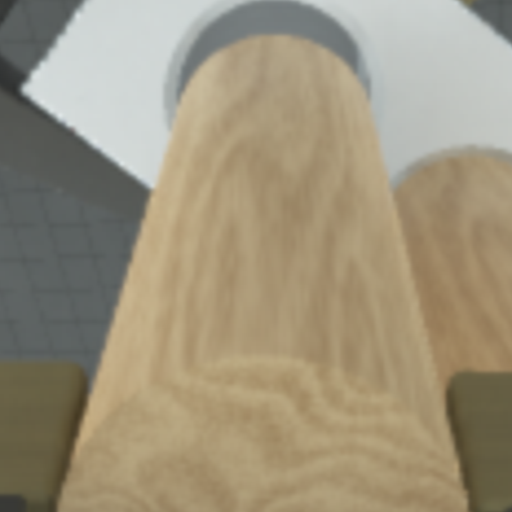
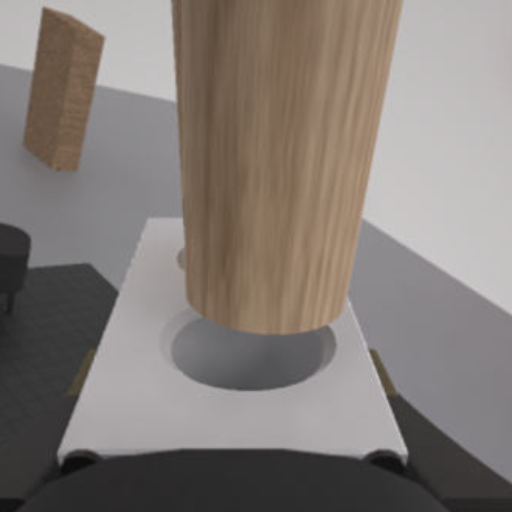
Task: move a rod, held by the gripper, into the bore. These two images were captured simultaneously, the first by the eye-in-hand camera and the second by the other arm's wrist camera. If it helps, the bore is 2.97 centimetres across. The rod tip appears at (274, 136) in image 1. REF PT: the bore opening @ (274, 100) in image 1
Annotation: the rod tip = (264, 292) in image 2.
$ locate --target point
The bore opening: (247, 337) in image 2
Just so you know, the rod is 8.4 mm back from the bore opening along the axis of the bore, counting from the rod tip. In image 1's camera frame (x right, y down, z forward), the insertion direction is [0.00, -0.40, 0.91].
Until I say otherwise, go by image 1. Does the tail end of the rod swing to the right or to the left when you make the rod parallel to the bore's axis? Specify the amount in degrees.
2° right

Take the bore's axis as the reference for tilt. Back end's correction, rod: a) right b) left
a

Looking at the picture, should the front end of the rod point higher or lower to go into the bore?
lower

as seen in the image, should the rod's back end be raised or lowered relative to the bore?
it should be raised.

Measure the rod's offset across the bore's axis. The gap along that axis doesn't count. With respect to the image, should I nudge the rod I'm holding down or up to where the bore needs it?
up
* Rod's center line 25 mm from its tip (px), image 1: (273, 179)
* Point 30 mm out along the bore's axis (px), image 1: (280, 139)
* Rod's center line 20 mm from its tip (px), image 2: (274, 182)
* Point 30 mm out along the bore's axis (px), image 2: (250, 175)
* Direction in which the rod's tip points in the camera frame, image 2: [-0.04, 0.81, 0.58]
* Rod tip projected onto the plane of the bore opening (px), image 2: (263, 331)
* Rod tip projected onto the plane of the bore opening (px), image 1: (272, 125)

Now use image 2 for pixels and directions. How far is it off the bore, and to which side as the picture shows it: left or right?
3 mm to the right

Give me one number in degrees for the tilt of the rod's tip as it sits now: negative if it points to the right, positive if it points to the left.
+3°

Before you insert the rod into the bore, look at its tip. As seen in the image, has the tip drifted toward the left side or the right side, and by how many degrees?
The left side, 3 degrees
